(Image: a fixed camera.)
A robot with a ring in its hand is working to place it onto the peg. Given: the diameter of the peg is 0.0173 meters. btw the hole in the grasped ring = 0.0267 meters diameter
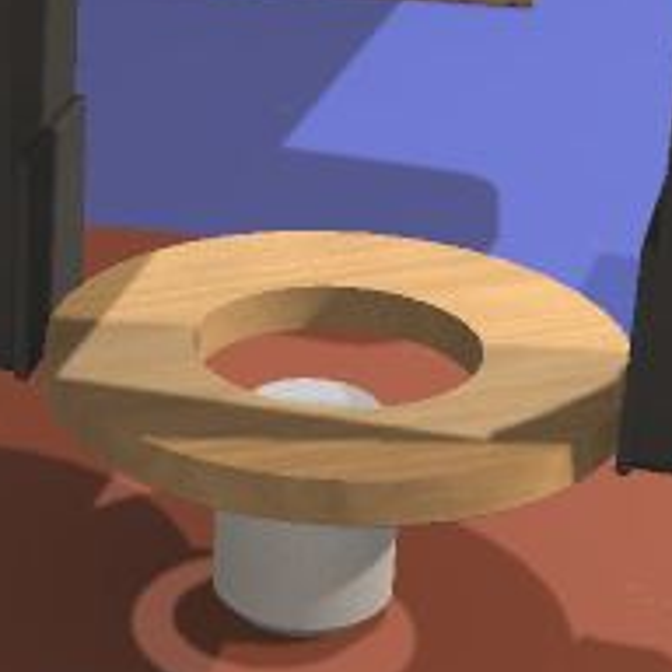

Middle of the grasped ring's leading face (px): (335, 388)
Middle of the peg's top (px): (312, 410)
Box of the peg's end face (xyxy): [241, 378, 383, 444]
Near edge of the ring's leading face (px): (327, 527)
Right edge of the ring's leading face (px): (630, 405)
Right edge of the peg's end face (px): (383, 415)
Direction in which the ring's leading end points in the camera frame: [-0.01, 0.89, 0.45]
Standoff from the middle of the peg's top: 2.4 mm
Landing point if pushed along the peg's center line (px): (333, 411)
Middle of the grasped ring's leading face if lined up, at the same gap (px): (314, 387)
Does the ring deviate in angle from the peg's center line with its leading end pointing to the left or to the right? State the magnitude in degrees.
Right, 0.3°
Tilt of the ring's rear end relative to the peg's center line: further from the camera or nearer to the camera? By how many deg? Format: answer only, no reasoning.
Further, 1.2°
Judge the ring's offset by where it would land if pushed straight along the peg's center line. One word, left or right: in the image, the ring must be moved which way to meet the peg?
left
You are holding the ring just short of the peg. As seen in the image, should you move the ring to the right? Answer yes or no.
No
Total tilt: 1.2°
